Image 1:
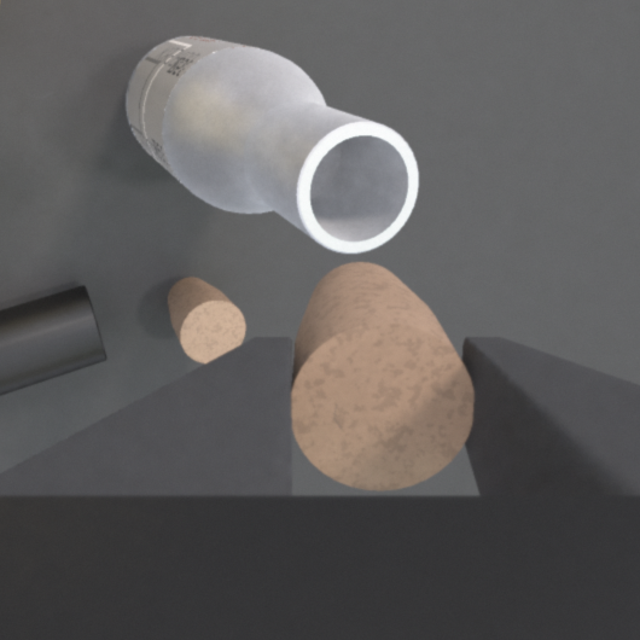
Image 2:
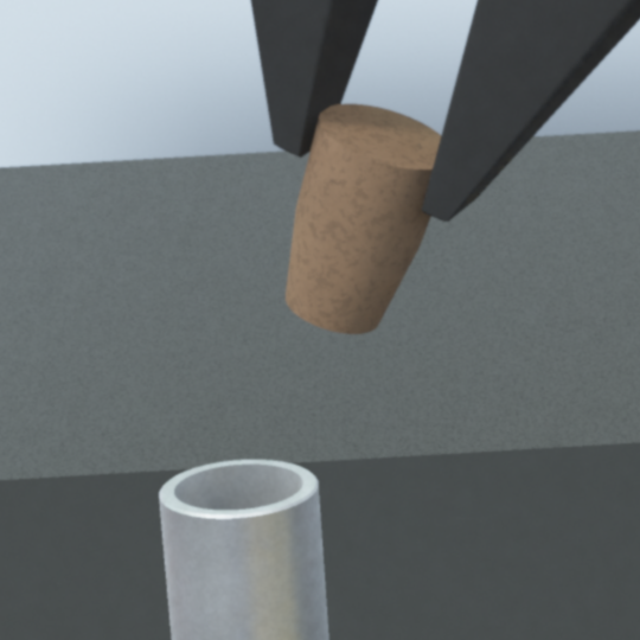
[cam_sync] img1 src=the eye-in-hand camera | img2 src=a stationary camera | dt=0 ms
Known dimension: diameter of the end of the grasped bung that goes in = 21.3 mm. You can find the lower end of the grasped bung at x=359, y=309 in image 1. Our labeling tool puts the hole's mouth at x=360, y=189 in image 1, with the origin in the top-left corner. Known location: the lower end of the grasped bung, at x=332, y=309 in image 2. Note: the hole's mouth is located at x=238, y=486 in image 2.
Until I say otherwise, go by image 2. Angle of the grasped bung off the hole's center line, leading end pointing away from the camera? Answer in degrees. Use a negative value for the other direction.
10
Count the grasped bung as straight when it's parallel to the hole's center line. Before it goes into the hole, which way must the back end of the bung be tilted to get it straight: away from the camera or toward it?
The back end must be tilted 10° away from the camera.
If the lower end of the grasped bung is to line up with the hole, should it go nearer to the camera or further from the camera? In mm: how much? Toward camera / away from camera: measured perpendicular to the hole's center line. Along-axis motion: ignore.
Nearer, 5 mm
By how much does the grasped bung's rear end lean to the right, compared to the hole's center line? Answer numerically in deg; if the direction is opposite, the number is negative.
19
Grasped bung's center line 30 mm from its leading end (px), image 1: x=380, y=399
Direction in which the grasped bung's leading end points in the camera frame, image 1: [0.00, -0.24, 0.97]
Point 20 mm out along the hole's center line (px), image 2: x=229, y=373
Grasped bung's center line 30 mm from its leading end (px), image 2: x=382, y=149
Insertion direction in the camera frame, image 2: [0.05, 0.95, 0.32]
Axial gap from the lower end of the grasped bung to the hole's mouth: 28 mm
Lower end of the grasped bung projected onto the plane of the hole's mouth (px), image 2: x=343, y=468
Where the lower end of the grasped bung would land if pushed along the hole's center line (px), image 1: x=294, y=256
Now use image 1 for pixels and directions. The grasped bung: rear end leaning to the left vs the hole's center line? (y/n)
Yes
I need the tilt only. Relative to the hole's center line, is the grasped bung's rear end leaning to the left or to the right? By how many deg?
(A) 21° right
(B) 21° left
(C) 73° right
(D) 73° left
B
